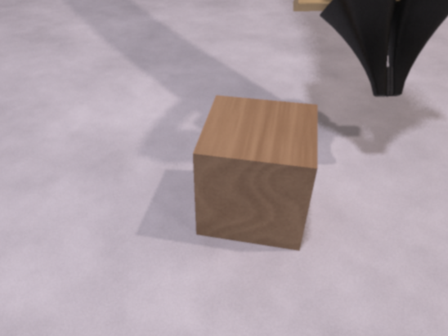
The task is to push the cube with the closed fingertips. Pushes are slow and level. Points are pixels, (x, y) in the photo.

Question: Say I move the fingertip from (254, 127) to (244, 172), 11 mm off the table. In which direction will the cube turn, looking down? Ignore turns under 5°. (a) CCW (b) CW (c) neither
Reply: a
